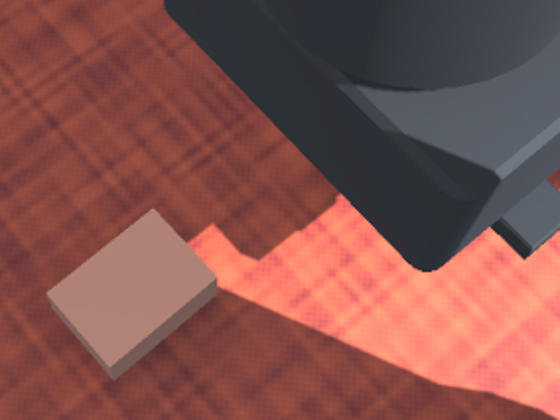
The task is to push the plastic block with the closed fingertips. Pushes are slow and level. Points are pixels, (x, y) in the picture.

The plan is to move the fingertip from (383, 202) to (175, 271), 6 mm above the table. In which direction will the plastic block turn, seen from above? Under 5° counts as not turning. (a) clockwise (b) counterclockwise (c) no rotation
c
